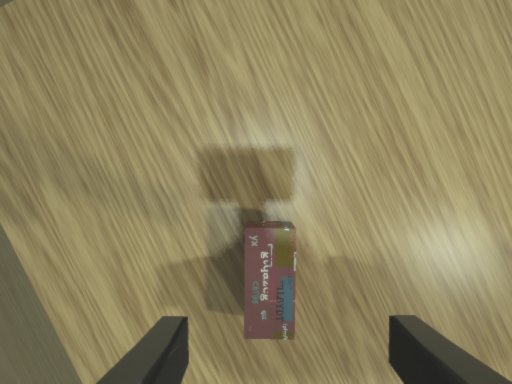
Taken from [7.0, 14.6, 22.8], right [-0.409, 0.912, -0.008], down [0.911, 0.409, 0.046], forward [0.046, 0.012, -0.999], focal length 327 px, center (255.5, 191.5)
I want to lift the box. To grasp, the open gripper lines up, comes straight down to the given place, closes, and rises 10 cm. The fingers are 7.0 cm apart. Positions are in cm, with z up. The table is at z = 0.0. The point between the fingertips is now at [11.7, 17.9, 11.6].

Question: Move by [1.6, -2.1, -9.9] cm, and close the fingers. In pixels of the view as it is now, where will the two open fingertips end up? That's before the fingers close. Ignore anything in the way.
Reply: [181, 272] and [288, 271]

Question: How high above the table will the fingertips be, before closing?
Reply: 1.7 cm

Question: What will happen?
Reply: A finger hits the box on the way in.

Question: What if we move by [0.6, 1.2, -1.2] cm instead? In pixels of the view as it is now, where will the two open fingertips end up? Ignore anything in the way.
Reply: [217, 349] and [398, 349]

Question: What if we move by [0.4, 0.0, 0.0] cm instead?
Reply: [184, 348] and [383, 347]

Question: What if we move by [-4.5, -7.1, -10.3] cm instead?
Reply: [150, 157] and [257, 156]

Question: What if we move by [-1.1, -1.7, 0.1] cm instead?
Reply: [156, 293] and [358, 292]

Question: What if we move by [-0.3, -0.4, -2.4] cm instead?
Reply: [194, 301] and [359, 300]

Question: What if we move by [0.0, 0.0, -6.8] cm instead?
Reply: [214, 279] and [339, 278]

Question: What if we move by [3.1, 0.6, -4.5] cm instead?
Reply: [193, 354] and [335, 354]

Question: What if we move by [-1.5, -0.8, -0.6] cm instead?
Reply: [188, 284] and [378, 283]
